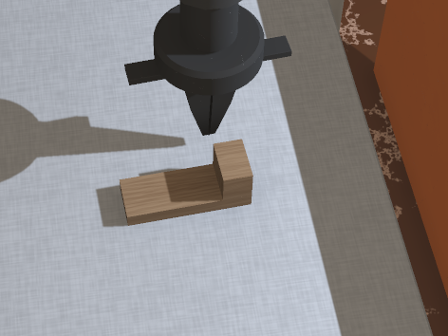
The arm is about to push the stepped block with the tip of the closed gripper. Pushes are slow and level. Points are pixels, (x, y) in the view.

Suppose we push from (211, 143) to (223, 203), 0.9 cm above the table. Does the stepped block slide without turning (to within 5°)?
No.

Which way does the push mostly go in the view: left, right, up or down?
down
